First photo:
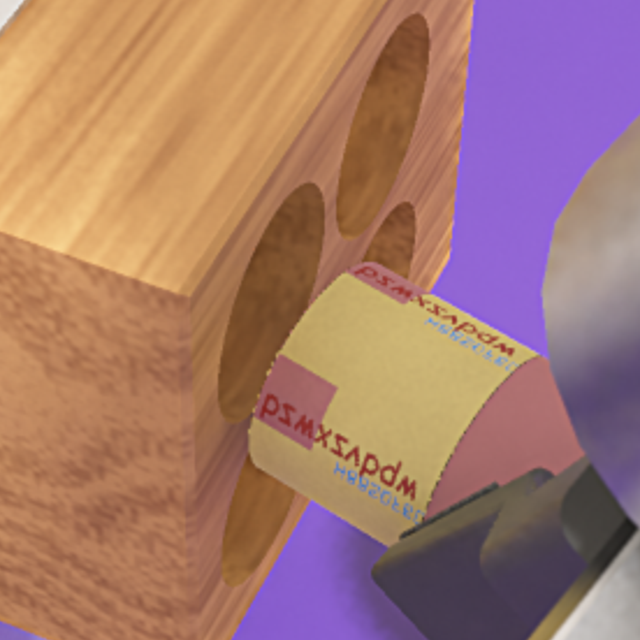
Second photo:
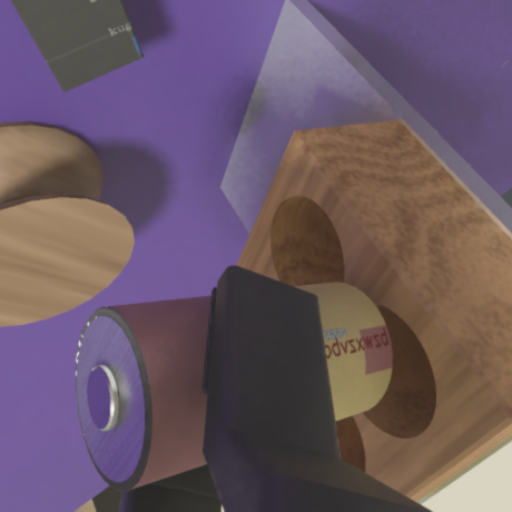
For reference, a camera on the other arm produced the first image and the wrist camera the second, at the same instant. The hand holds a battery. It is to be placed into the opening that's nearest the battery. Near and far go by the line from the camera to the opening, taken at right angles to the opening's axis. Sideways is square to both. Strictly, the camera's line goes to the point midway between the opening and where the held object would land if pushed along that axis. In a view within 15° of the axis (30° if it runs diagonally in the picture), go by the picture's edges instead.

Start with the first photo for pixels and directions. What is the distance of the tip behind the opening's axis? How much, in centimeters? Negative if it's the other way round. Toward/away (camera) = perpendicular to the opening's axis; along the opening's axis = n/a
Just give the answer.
+0.5
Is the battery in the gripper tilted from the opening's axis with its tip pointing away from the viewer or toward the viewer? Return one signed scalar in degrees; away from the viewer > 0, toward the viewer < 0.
+5.4
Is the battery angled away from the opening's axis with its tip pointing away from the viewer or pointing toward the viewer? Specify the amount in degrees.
5.4° away
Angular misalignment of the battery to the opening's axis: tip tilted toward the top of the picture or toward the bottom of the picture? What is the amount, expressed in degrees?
10.1° up
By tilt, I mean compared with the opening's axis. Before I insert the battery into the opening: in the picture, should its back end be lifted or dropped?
Lifted
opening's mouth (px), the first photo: (273, 303)
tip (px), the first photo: (316, 364)
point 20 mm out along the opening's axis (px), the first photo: (444, 363)
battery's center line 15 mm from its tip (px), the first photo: (429, 430)
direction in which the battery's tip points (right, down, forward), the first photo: [-0.81, -0.48, 0.34]
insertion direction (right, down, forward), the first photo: [-0.91, -0.32, 0.25]
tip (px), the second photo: (342, 346)
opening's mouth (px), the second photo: (381, 369)
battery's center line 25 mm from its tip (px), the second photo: (243, 367)
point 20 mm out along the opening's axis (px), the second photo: (302, 403)
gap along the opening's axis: 0.5 cm
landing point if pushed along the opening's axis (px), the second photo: (361, 339)
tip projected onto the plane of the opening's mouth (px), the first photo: (272, 349)
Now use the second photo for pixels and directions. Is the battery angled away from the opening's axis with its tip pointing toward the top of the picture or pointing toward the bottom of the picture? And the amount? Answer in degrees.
5.5° down
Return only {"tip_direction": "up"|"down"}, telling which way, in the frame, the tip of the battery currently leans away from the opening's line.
{"tip_direction": "down"}
